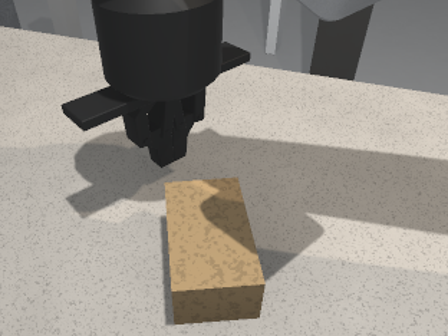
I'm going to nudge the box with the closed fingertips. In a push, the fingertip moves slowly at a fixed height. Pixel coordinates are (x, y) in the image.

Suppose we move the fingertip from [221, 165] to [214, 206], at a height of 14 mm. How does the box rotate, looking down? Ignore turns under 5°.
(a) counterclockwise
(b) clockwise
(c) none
c

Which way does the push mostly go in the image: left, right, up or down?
down
